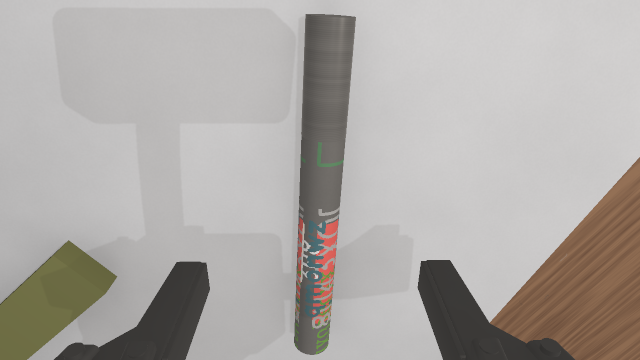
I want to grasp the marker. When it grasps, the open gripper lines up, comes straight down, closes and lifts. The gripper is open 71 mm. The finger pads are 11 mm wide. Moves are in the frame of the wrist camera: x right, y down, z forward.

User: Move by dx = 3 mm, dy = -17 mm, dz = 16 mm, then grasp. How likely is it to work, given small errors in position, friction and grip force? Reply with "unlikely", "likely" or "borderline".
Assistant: unlikely

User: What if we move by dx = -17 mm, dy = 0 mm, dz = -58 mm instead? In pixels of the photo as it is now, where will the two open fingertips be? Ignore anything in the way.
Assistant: (37, 346) and (404, 343)

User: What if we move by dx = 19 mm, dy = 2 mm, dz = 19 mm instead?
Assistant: (271, 269) and (455, 268)
